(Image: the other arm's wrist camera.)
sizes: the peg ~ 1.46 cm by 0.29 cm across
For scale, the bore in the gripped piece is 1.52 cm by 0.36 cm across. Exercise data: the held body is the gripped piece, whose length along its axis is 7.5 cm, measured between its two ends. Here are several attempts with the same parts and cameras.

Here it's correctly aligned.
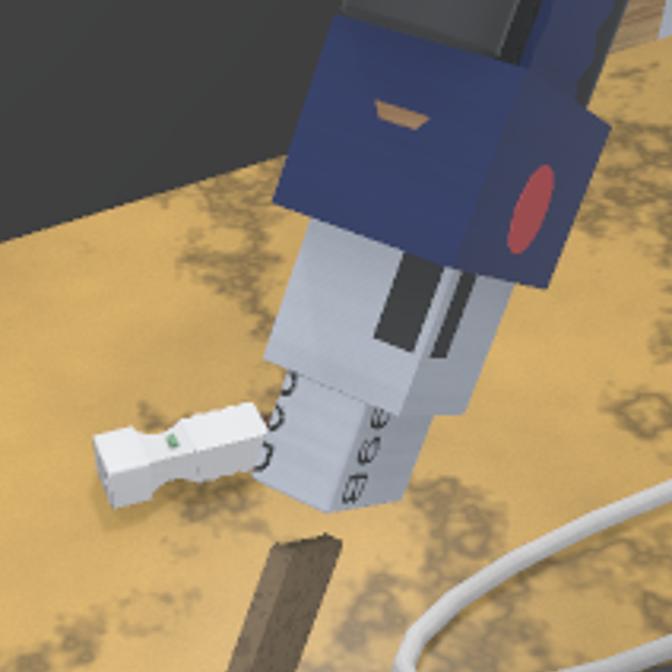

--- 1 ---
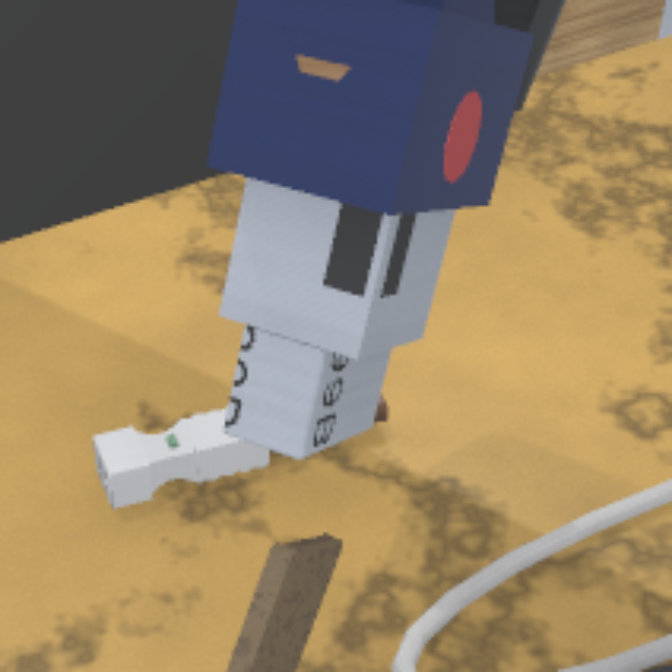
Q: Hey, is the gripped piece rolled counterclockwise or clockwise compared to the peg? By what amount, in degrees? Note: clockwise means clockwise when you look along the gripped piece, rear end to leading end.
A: counterclockwise, 4 deg

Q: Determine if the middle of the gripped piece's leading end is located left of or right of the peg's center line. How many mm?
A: left, 5.7 mm

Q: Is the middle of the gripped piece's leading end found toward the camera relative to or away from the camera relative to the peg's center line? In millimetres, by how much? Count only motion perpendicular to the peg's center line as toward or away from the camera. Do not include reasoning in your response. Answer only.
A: away, 5.6 mm

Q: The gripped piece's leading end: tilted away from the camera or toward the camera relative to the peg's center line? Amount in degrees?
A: away, 6 deg
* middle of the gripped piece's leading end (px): (300, 430)
